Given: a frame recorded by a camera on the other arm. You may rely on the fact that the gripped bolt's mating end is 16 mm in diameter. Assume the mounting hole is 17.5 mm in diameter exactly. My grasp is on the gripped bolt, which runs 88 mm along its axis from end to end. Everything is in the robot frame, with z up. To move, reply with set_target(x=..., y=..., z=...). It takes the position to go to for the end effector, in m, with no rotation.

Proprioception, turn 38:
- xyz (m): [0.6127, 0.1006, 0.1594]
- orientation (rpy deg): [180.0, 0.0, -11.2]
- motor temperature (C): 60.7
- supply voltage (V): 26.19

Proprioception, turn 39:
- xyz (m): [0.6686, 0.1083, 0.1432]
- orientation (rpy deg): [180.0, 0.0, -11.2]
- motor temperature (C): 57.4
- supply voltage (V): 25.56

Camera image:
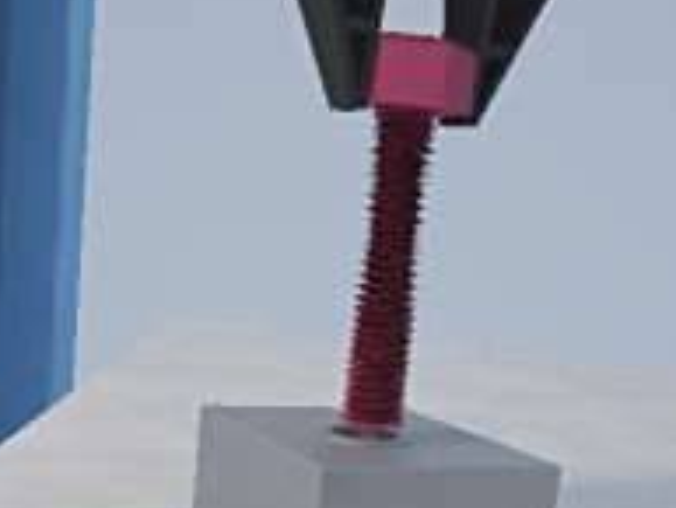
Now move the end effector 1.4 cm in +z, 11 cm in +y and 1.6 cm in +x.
set_target(x=0.6846, y=0.2183, z=0.1572)
